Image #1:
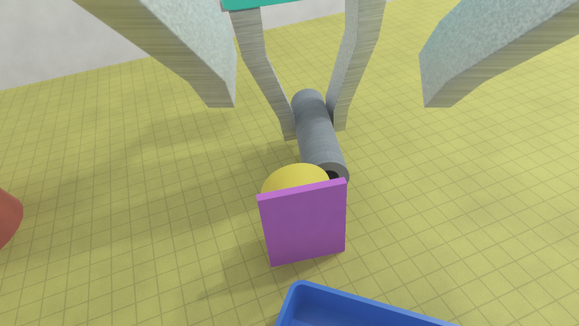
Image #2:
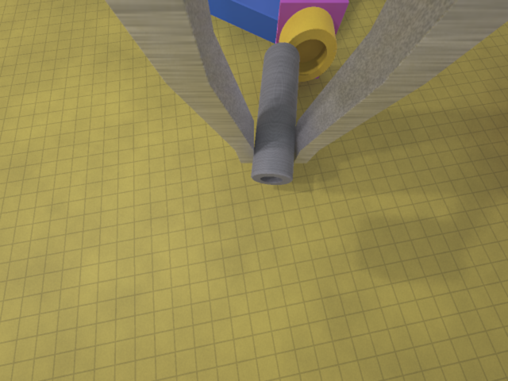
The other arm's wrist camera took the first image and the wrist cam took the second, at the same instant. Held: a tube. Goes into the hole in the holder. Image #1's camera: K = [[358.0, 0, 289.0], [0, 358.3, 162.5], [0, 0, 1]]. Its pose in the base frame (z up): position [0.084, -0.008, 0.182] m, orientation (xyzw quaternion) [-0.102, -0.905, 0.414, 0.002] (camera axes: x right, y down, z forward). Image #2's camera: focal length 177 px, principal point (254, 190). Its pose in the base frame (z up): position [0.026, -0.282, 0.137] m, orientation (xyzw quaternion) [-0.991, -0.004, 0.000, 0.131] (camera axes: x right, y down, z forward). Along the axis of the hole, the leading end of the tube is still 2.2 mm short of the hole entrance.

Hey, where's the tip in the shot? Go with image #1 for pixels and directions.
(327, 179)
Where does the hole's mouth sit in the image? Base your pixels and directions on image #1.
(295, 189)
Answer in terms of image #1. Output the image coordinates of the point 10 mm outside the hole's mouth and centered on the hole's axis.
(292, 178)
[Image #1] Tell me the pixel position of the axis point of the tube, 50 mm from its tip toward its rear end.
(314, 132)
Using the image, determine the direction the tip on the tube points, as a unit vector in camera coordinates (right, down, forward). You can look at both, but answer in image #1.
[0.09, 0.62, -0.78]
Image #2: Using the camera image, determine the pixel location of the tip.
(281, 60)
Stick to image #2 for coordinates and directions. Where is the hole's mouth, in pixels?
(307, 59)
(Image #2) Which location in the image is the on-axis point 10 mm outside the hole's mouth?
(308, 69)
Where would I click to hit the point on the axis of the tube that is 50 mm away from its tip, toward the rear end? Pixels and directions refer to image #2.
(276, 120)
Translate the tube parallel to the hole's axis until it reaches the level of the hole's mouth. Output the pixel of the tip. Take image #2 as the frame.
(281, 58)
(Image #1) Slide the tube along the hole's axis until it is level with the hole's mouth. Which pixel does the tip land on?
(328, 182)
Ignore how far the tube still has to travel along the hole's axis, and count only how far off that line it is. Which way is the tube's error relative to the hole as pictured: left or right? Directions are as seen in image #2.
Left
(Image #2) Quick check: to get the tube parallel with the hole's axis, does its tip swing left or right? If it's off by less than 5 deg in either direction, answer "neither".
Left
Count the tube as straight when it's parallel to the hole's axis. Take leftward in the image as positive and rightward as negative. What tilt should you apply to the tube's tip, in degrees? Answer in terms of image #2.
6.3°
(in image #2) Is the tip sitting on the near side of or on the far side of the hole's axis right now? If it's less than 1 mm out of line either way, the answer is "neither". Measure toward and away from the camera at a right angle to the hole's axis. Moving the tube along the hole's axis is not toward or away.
Near side
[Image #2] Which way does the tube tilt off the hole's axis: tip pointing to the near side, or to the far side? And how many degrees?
Near side, 1.0 deg
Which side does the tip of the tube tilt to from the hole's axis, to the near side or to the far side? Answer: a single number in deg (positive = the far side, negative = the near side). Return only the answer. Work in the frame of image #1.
-3.8
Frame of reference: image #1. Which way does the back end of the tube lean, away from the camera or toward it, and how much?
Away from the camera, 3.8 degrees.
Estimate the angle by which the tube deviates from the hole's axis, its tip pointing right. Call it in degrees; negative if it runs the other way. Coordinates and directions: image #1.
-5.2
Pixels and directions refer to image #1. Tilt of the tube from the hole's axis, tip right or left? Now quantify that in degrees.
Left, 5.2 deg
